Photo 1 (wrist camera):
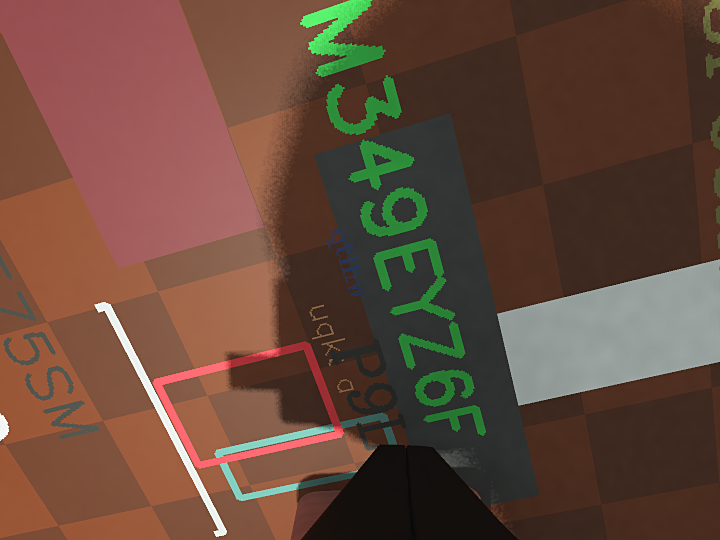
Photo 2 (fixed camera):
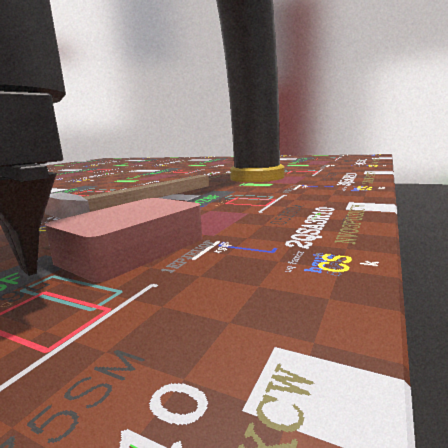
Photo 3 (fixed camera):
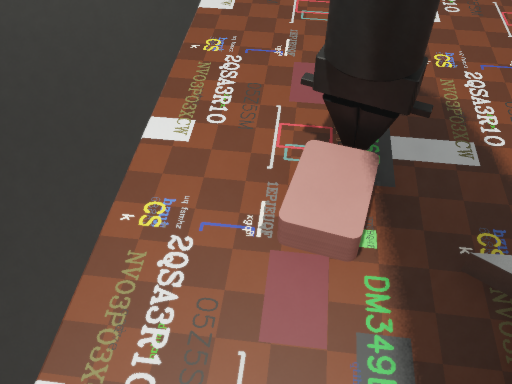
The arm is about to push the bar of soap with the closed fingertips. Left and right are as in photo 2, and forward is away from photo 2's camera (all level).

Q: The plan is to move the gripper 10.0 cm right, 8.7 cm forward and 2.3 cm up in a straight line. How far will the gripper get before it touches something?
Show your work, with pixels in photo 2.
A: Path of the gripper's tip: [29, 272] to [209, 194]
Height above the table: 0.6 cm to 3.0 cm
After 1.5 cm, a finger hits the bar of soap at [48, 226].
Answer: About 1.5 cm
